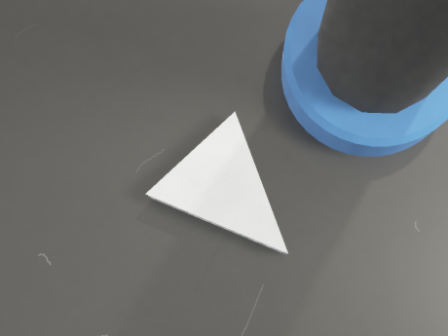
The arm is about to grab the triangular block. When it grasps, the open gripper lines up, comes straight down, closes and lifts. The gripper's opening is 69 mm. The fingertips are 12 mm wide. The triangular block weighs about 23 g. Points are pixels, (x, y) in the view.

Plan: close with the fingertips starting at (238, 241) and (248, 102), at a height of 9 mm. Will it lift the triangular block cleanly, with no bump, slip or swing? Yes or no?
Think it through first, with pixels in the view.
Way in: clear.
The fingers overlap it by 4 mm from their tips.
Width at the pads: 47 mm
Once gripped, the pads press on it about 25° from head-on.
Weight: about 23 g
Center of mass: (223, 188), 9 mm horizontally from the middle of where it's gripped
The pads can hold that.
Answer: Yes
